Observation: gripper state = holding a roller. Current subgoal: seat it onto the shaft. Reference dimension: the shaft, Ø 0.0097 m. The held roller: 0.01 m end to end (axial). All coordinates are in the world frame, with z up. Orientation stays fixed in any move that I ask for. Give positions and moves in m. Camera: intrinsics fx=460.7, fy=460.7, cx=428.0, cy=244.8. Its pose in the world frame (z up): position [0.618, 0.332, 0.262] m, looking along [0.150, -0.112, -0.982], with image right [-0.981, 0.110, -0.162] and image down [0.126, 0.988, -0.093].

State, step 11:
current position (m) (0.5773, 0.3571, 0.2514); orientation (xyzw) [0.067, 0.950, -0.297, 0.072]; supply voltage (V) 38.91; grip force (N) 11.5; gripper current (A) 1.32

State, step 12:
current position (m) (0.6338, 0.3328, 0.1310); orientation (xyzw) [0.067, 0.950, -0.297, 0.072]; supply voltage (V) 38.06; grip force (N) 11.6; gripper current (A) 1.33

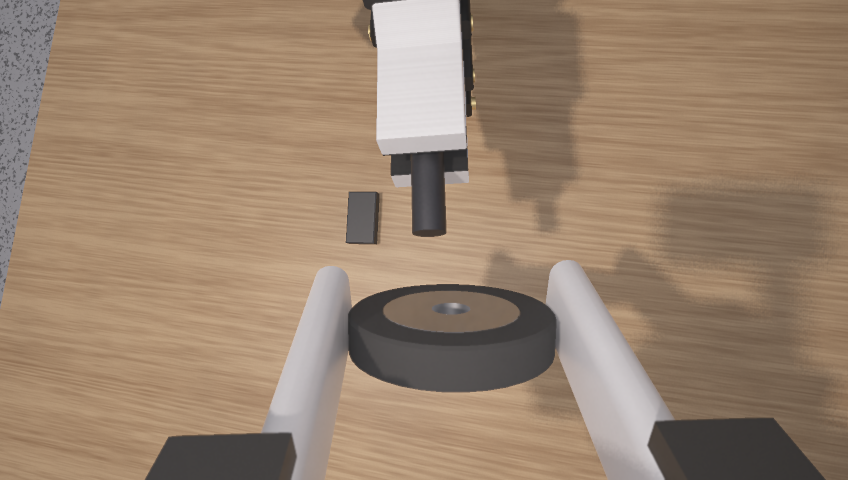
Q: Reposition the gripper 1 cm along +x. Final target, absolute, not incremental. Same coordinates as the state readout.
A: (0.6438, 0.3328, 0.1310)
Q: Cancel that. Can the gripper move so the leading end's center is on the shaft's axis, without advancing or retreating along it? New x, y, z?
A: (0.6390, 0.3324, 0.1317)
